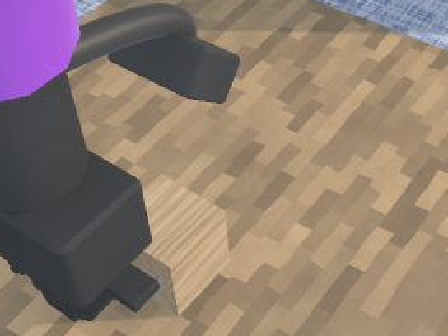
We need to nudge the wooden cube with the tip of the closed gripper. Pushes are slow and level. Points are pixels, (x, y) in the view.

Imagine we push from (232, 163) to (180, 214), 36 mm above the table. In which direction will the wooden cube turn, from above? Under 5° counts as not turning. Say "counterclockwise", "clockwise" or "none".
none
